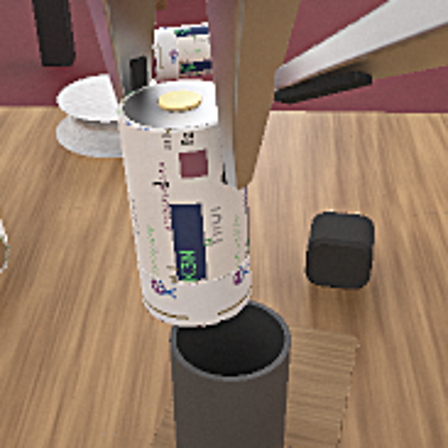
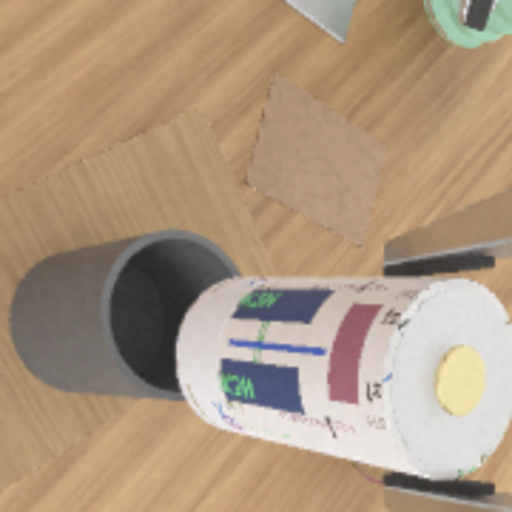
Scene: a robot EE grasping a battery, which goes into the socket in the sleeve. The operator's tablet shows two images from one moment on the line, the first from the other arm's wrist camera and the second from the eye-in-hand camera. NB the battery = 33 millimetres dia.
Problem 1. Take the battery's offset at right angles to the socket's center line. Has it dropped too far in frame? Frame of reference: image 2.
Yes
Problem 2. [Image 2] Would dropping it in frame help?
No
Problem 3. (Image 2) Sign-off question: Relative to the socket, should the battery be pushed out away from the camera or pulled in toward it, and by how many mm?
In toward the camera, 5 mm
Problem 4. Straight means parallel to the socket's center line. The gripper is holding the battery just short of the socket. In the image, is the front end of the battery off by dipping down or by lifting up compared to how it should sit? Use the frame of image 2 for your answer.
up
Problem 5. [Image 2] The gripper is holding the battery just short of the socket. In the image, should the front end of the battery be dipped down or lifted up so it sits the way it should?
down
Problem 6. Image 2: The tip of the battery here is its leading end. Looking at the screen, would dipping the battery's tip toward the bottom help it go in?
Yes
